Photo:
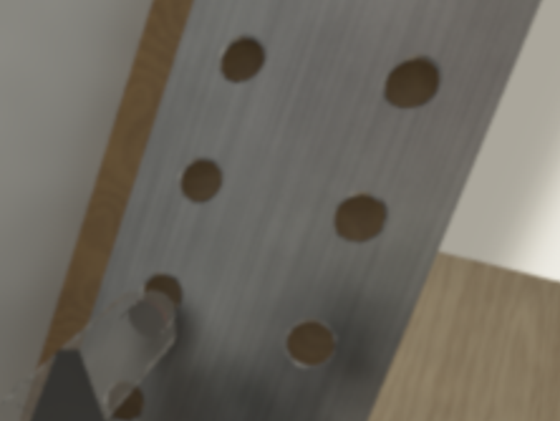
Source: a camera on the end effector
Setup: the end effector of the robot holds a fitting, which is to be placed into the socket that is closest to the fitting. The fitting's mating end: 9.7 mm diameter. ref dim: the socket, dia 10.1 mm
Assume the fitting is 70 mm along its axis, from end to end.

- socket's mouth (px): [160, 294]
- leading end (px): [158, 308]
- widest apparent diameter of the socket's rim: 40 px
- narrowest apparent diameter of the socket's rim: 38 px
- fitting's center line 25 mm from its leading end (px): [104, 361]
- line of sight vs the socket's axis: 17°
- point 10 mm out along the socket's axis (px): [148, 291]
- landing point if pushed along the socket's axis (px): [162, 309]

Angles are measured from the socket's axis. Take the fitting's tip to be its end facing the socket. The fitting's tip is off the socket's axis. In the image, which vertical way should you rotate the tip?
Down

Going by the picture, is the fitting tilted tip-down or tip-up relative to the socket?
tip-up

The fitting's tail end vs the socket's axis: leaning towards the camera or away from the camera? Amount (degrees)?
away, 7°

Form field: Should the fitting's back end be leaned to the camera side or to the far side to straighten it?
The back end should be leaned 7° to the camera side.
